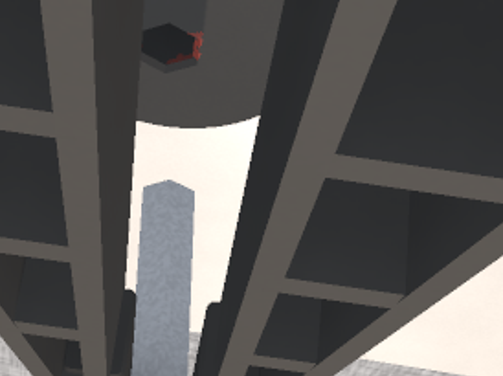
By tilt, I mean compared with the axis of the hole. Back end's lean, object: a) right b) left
a

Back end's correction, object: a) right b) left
b

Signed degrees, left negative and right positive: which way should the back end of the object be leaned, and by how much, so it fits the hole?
-2.3°

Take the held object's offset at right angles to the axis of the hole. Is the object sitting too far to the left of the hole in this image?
No

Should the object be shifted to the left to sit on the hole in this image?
Yes

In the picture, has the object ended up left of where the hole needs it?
No

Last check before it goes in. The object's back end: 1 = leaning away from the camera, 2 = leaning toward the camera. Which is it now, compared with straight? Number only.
2

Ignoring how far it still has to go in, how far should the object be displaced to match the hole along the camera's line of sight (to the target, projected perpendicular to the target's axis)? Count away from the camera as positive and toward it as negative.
-2.5 mm

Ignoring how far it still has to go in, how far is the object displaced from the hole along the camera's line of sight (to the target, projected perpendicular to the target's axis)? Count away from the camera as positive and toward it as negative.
+2.5 mm

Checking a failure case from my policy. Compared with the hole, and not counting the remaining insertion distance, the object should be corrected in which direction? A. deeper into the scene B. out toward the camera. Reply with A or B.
B
